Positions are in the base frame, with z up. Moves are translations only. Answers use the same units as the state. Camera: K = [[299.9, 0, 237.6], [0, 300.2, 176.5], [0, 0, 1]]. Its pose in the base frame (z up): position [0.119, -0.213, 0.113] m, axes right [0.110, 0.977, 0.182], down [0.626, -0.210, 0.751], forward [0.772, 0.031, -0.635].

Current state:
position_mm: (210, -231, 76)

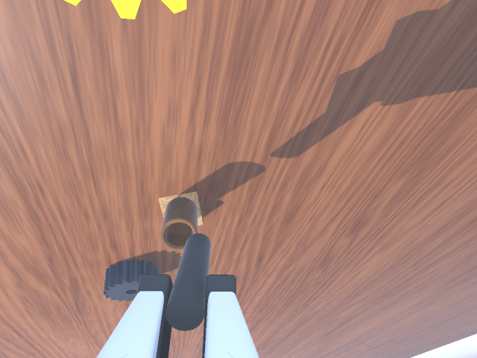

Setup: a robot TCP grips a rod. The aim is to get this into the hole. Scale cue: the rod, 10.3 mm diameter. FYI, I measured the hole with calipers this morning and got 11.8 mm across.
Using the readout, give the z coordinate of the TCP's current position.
76 mm

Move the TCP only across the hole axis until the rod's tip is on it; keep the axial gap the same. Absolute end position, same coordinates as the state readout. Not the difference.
(208, -239, 75)
